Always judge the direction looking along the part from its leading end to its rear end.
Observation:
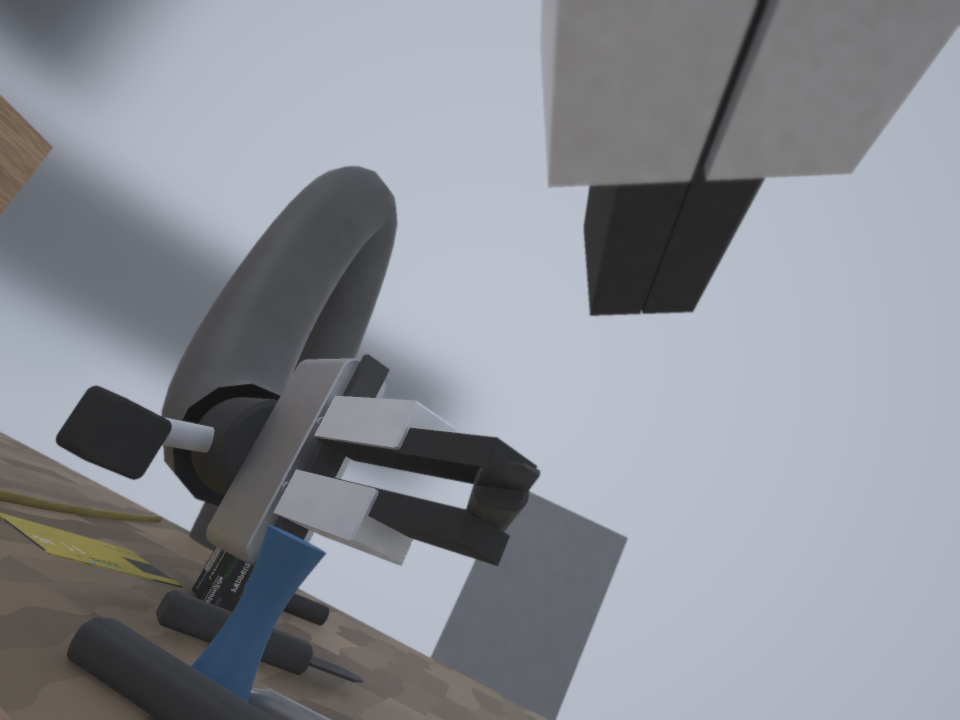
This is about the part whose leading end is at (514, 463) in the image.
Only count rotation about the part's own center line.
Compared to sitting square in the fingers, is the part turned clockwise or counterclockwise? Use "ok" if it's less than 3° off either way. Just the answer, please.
counterclockwise
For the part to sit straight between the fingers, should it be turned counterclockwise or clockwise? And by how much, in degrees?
17° clockwise
